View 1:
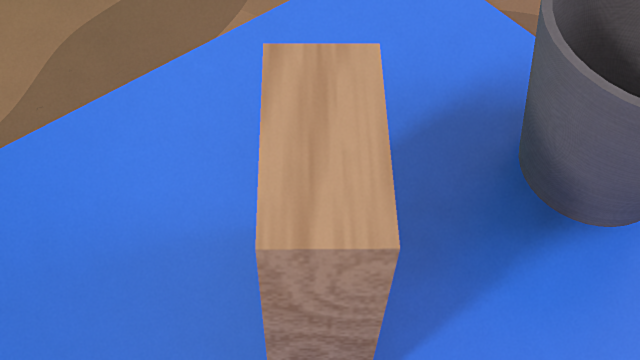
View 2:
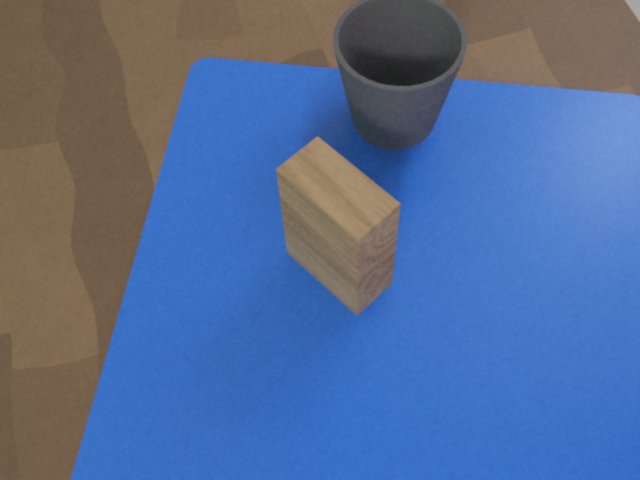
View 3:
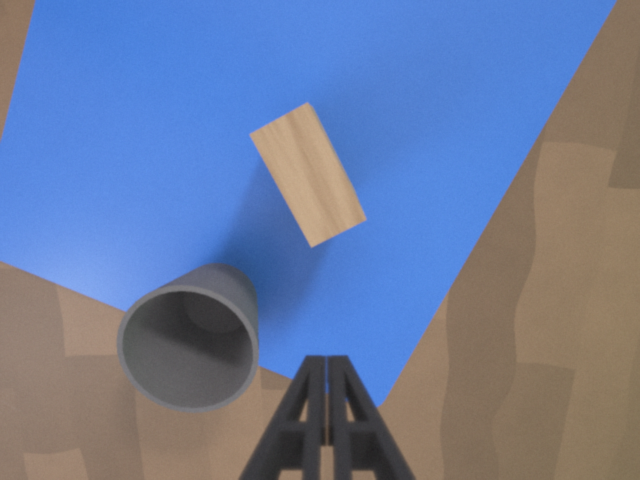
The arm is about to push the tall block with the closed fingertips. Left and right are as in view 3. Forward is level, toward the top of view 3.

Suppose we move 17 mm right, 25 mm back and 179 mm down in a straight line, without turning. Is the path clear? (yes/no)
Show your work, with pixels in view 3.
Path of the gripper's tip: (326, 363) to (352, 250)
Height above the table: 205 mm to 26 mm
Nothing is in the way.
Answer: yes
